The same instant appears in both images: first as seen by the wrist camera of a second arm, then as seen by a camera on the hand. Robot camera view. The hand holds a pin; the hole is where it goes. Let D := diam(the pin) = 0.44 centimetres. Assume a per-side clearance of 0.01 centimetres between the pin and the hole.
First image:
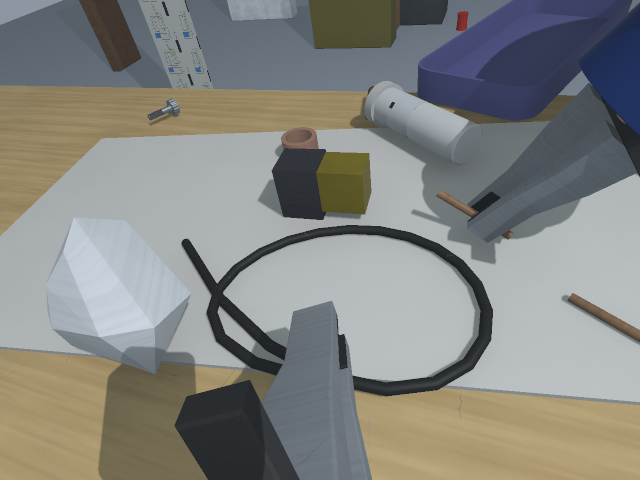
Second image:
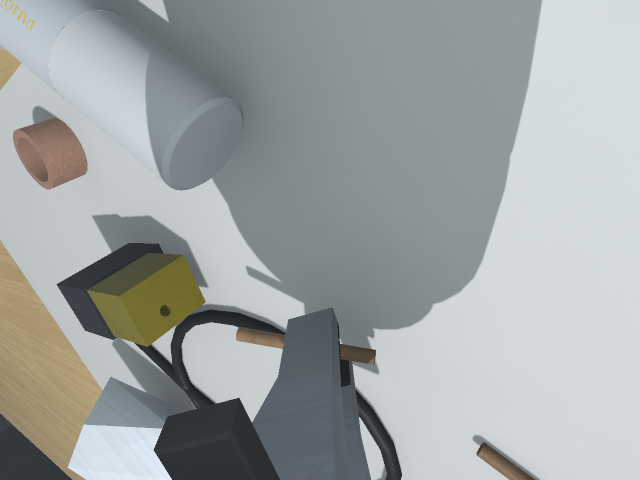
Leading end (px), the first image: x=438, y=192
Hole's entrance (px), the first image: x=365, y=184
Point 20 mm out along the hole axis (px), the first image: x=401, y=186
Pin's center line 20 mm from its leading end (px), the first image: x=471, y=212
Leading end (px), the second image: x=238, y=333
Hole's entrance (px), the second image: x=165, y=310
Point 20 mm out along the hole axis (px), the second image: x=197, y=317
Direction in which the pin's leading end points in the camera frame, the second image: [-0.97, -0.11, 0.23]
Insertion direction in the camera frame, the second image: [-0.76, -0.01, 0.65]
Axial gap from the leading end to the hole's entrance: 39.9 mm
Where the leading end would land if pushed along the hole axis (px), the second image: x=170, y=318
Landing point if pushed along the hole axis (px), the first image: x=364, y=188
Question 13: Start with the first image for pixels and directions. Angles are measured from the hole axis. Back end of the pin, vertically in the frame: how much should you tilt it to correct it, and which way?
28°, up
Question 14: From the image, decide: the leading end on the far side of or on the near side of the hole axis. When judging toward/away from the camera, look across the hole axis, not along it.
Near side
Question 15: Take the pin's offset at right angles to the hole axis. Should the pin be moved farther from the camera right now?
Yes
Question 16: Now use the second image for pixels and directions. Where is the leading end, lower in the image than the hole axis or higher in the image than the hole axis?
Lower
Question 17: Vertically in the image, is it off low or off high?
Low
